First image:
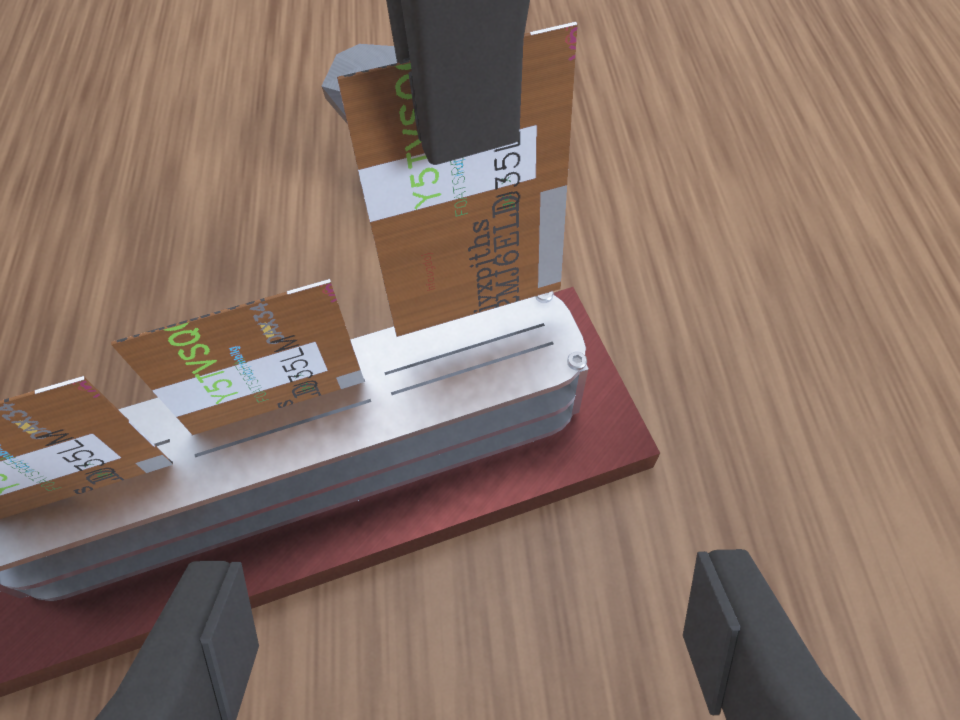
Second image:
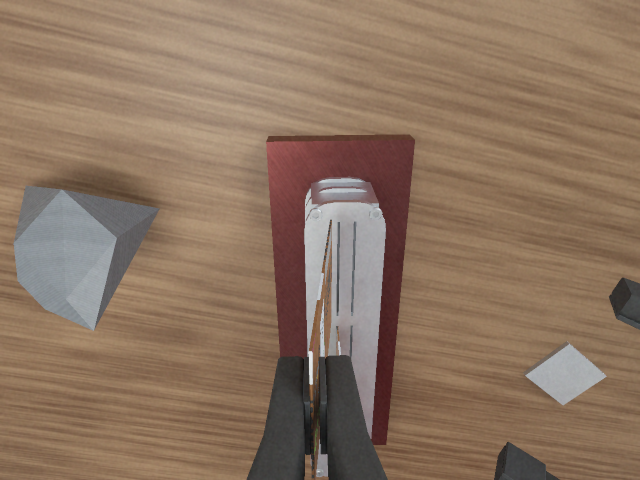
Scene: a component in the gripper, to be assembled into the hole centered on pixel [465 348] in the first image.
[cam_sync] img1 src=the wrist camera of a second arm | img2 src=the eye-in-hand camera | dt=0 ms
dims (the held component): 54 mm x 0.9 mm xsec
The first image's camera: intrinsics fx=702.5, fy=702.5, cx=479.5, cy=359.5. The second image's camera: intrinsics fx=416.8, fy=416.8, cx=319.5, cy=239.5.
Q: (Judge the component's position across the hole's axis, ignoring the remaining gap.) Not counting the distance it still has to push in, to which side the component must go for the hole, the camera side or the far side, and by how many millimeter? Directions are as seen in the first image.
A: To the camera side, 5.8 mm.
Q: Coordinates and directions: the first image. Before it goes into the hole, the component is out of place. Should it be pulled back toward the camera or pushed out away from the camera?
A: Pulled back
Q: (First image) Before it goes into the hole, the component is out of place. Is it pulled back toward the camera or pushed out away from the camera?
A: Pushed out
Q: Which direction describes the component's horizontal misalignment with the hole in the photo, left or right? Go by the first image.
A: Right
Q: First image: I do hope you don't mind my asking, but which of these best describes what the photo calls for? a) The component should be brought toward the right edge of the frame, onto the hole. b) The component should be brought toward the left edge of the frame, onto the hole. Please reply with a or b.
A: b
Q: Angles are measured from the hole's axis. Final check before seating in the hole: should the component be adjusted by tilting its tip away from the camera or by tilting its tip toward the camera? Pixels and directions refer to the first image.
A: It should be adjusted by tilting its tip 6° away from the camera.
